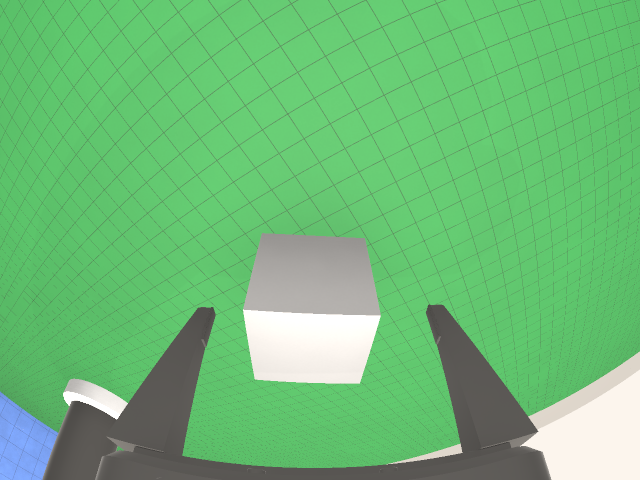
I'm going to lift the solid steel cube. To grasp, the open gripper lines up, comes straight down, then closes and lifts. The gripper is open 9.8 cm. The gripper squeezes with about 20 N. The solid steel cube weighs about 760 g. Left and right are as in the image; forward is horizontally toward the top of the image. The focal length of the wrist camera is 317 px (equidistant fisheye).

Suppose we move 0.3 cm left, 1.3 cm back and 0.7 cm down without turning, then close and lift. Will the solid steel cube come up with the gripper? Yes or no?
Yes

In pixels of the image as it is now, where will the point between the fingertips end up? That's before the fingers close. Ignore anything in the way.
(313, 320)
